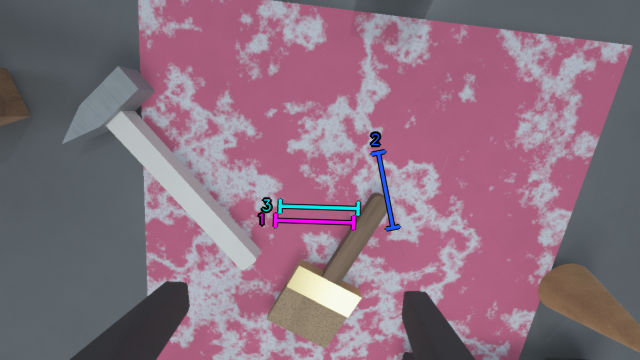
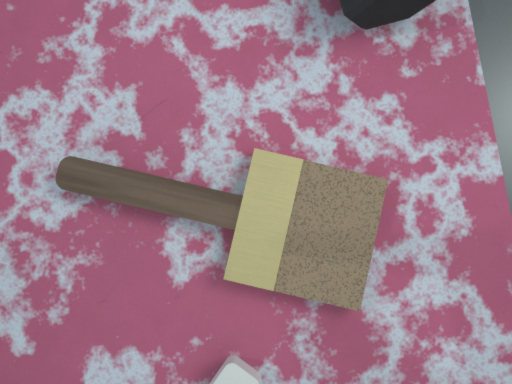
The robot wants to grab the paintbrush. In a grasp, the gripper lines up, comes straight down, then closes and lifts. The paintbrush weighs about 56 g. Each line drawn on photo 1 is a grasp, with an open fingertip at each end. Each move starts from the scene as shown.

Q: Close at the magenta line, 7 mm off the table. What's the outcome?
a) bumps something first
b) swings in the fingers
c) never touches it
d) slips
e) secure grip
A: a

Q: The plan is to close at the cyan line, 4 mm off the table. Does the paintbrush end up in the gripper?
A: No
